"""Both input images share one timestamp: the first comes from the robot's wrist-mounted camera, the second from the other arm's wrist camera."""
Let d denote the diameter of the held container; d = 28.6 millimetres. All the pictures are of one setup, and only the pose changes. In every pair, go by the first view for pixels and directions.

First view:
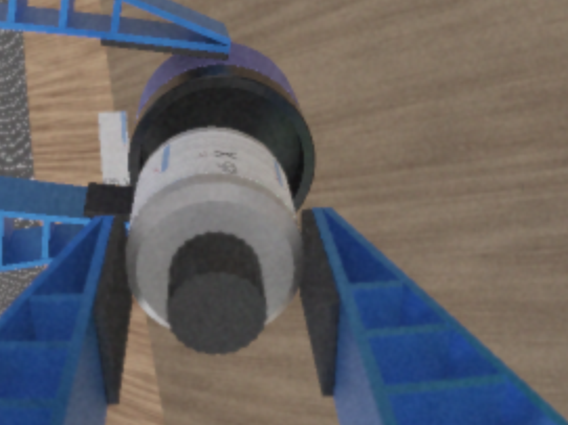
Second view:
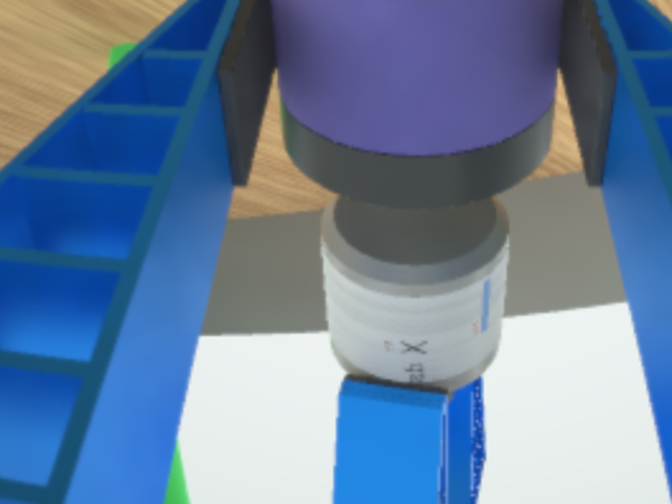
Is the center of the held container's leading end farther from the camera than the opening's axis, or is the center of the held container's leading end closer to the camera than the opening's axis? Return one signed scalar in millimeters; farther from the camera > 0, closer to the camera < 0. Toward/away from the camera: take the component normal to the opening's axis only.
0
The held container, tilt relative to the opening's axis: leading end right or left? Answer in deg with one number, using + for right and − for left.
0
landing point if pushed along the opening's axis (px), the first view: (210, 166)
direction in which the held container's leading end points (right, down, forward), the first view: [-0.02, -0.38, 0.92]

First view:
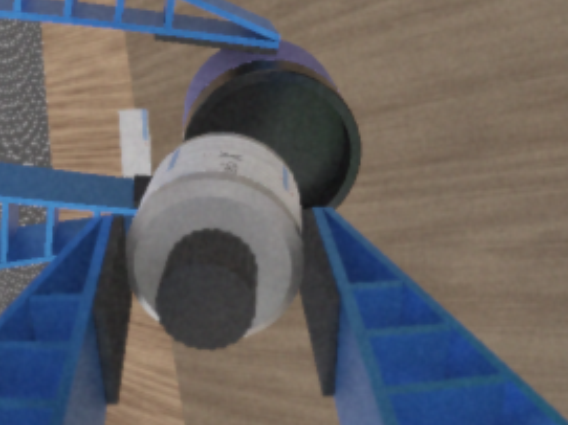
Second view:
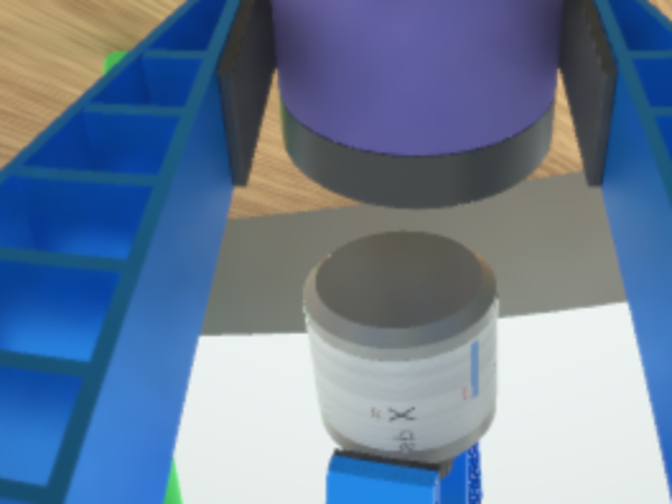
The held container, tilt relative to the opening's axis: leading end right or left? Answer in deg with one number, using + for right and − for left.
5
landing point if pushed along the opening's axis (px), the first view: (221, 162)
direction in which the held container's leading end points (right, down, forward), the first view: [0.08, -0.32, 0.94]

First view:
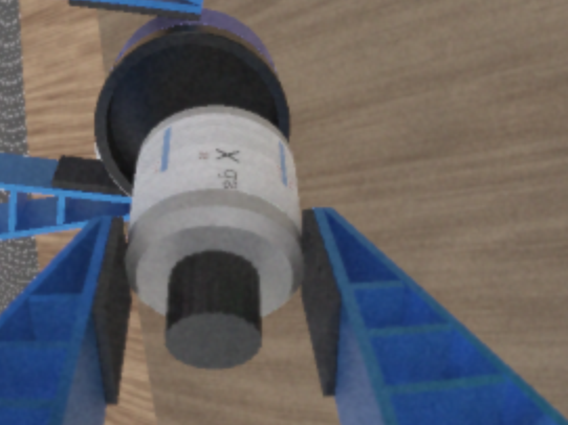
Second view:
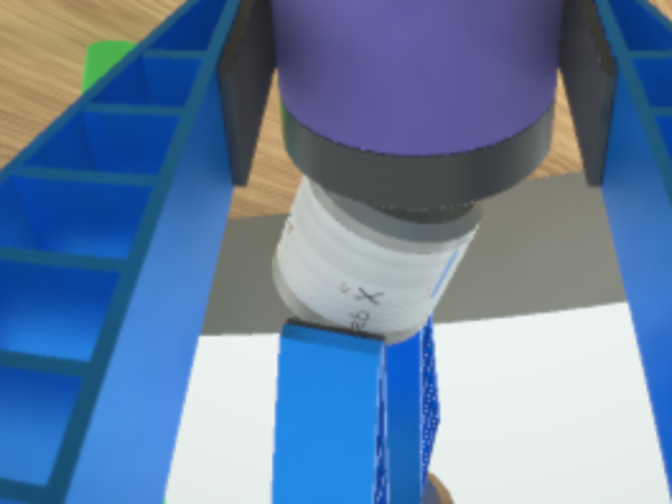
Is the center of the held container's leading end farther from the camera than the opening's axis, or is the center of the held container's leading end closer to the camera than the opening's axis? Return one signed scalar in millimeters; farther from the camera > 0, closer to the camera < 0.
3
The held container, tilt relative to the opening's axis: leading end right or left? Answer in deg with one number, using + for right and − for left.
1
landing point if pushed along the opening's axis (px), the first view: (215, 142)
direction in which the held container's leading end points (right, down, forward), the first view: [0.01, -0.65, 0.76]
